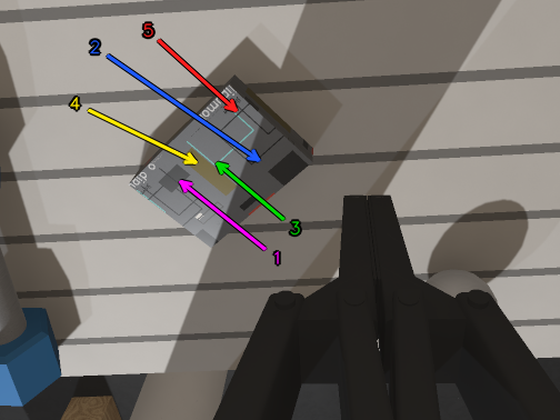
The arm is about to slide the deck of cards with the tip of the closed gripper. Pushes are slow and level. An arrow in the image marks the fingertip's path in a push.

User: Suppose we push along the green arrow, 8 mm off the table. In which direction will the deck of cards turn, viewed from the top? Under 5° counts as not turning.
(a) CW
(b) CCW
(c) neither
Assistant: c
